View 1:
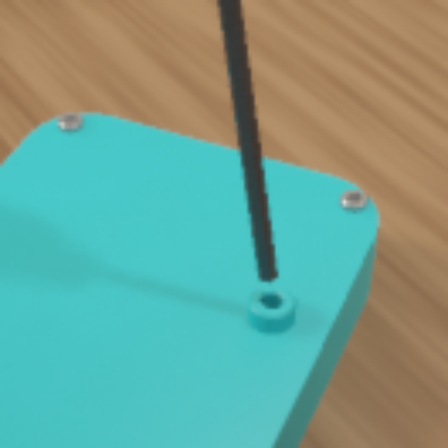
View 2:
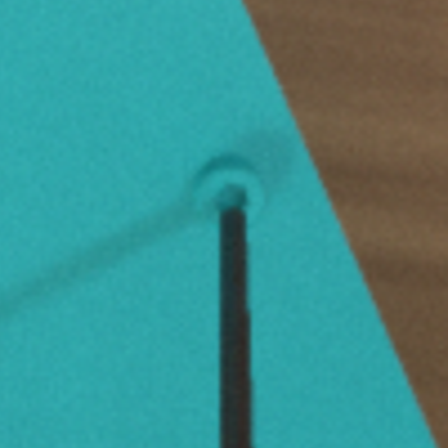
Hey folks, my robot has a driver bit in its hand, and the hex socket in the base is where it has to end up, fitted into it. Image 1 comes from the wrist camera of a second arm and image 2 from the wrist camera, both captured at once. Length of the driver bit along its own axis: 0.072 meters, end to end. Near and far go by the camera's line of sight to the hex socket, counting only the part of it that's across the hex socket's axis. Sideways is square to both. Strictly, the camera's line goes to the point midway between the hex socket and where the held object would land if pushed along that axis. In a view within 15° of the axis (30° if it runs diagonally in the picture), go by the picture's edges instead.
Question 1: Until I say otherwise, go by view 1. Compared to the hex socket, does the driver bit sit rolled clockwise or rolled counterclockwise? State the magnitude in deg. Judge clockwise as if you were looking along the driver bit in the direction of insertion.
Hard to tell from this view: somewhere between 51.0° clockwise and 15.0° clockwise. A closer look or another angle would help.
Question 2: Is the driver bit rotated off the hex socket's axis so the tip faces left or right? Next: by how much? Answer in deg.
right, 8.5°
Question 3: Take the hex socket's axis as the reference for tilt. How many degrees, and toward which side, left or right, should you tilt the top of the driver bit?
8.5 degrees, right
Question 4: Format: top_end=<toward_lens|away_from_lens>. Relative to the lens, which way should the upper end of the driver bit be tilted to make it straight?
top_end=toward_lens
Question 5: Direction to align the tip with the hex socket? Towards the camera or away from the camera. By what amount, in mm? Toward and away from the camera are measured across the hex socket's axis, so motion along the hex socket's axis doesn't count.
towards, 0.1 mm
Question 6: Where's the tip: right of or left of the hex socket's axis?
left
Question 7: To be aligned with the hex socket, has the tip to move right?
yes
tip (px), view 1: [268, 277]
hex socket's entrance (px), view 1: [272, 299]
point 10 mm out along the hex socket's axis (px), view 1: [275, 249]
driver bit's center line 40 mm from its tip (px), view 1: [233, 31]
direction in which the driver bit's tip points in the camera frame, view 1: [0.12, 0.85, 0.51]
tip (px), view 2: [232, 219]
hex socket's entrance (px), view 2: [232, 200]
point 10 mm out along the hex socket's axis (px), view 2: [249, 234]
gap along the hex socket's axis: 4.4 mm
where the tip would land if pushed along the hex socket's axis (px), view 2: [226, 204]
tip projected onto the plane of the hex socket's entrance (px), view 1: [267, 298]
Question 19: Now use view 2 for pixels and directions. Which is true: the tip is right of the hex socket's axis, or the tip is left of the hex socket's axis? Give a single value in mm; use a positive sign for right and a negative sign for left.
-0.8
